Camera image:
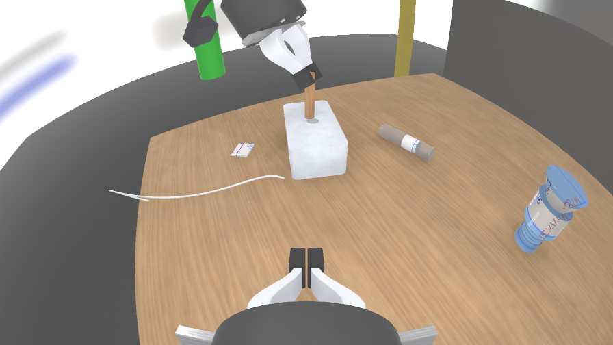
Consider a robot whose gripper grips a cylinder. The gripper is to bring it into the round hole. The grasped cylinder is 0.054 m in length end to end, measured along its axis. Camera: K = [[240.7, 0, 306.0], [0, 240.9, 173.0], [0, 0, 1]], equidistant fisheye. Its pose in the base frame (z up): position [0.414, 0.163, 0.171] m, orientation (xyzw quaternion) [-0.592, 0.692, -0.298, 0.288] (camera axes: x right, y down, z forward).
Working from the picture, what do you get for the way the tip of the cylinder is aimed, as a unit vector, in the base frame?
[-0.05, 0.06, -1.00]
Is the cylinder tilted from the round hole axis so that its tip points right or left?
left
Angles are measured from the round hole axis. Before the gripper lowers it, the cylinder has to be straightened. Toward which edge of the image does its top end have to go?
Left
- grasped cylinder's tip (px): (309, 117)
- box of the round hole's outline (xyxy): [307, 117, 318, 123]
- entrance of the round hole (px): (313, 120)
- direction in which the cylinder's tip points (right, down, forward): [0.00, 0.79, 0.61]
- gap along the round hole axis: 0.6 mm
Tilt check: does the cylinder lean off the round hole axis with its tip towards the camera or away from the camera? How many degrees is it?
towards, 3°
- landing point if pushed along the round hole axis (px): (309, 117)
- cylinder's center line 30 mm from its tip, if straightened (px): (308, 93)
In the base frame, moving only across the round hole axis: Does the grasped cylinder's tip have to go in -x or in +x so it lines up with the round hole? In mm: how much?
Unclear from this view: somewhere between 11.0 mm -x and 0.0 mm. A closer look or another angle would help.
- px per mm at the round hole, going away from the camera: 0.4
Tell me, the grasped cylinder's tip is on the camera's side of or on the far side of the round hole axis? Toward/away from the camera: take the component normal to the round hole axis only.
far side
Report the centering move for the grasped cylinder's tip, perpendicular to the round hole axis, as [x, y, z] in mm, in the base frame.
[-7.8, -3.0, 0.0]
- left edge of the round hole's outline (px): (307, 120)
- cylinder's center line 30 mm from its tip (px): (309, 93)
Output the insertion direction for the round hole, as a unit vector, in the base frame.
[0.00, 0.00, -1.00]
